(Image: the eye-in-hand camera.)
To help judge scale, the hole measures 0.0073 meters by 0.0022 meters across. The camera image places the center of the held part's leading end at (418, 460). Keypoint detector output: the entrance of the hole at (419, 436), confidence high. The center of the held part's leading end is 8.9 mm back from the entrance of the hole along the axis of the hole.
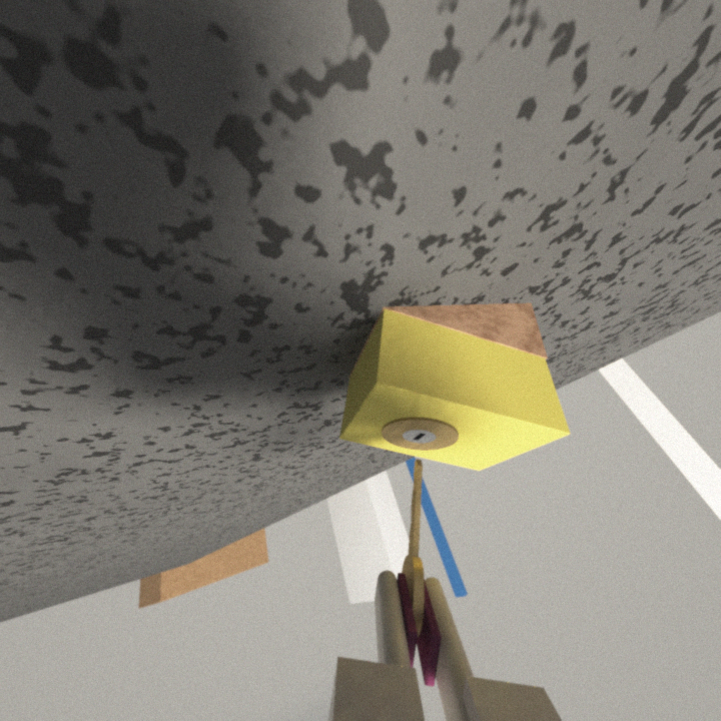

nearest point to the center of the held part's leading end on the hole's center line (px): (419, 458)
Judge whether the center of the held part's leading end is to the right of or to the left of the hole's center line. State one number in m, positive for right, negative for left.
0.000
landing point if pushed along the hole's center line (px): (418, 438)
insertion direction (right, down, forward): [0.12, -0.79, 0.60]
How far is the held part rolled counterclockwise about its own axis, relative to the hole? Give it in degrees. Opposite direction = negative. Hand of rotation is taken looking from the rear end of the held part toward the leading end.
11.3
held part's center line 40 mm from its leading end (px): (410, 592)
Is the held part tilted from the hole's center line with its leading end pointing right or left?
right
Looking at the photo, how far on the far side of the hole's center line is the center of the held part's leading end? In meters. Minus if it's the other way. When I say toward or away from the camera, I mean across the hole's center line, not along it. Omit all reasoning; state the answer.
0.001
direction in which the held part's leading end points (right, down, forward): [0.17, -0.80, 0.58]
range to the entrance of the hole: 11.9 cm
